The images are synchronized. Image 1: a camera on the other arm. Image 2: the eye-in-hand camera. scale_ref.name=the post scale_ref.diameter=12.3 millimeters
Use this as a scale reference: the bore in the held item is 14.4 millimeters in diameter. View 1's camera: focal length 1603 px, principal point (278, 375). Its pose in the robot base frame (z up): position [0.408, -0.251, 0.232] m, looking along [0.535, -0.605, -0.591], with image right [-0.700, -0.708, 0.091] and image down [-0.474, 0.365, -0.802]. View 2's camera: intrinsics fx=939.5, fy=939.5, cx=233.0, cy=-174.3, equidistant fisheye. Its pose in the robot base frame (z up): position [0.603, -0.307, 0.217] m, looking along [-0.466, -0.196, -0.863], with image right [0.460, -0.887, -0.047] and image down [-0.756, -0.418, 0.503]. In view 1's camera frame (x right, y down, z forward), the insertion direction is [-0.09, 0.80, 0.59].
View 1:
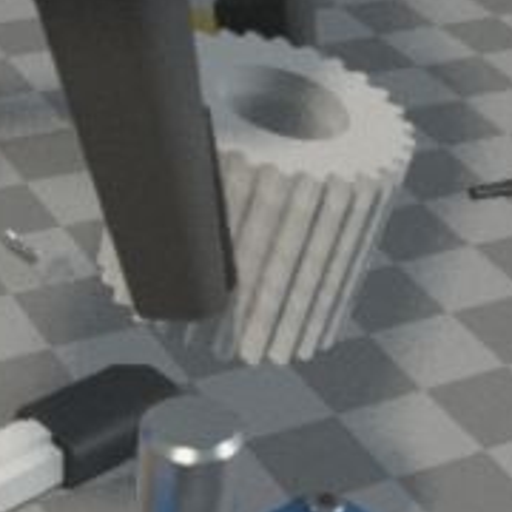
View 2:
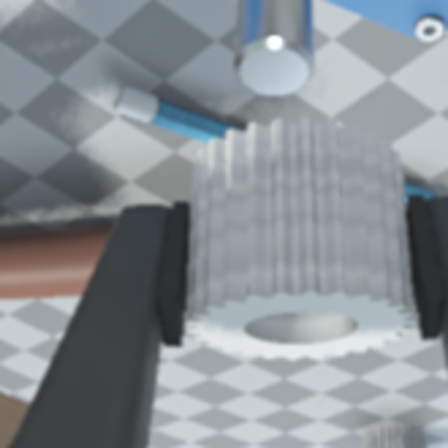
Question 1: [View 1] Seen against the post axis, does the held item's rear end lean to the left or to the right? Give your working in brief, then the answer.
Leading end at (223, 281)
20 mm back along its center line: (274, 130)
If it were straight, that would be at (237, 121)
The difference has a component of 37.6 px to the right
At about 9.59 px/mm, that's 37.6 / 9.59 = 3.9 mm
Its rear end leans asin(3.9 / 20) = 11° that way, so its leading end points to the left
Answer: right
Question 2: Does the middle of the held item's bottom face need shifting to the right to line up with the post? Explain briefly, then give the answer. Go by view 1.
Leading end at (223, 281), post at (192, 422)
Gap along the axis ≈ 18.0 mm
Pushed straight on, it lands at (212, 408)
Its miss has a component of 18.7 px to the right
Scale that way ≈ 8.51 px/mm
Offset = 18.7 / 8.51 = 2.2 mm
Answer: no
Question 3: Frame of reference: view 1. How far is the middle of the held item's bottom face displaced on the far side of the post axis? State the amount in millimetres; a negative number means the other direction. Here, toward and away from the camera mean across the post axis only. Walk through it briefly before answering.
View 1: leading end at (223, 281), post at (192, 422)
View 2: leading end at (297, 169), post at (274, 72)
Let g be the gap along the axis, d the offset away from view 1's camera, and s the offset to the right in view 1
s ≈ 2.2 mm
In view 1 it looks 15.9 mm out along the axis: 0.79 g + 0.62 d = 15.9
In view 2 it looks 3.5 mm across the axis (right is positive): 0.96 d + 0.28 s = 3.5
Solving: g = 17.8 mm, d = 3.0 mm
Answer: 3.0
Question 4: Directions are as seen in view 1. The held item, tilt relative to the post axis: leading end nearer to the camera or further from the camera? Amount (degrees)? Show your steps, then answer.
If it were straight, the held item would be seen about 57° from end-on
It's seen about 56° from end-on
Its rear end leans 57 - 56 = 1° nearer to the camera, so its leading end points further from the camera
Answer: further, 1 deg
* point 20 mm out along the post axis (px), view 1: (203, 279)
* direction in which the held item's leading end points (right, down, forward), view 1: [-0.28, 0.75, 0.59]
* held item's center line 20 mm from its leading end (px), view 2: (300, 304)
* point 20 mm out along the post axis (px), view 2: (271, 174)
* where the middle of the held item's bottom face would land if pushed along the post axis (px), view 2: (296, 78)
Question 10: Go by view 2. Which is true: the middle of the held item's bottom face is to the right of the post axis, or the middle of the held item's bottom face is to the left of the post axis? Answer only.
right
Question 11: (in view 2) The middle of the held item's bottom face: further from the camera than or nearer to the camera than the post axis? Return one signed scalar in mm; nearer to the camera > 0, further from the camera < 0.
-1.3
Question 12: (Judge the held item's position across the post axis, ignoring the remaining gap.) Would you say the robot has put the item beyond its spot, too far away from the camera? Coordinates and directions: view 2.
Yes
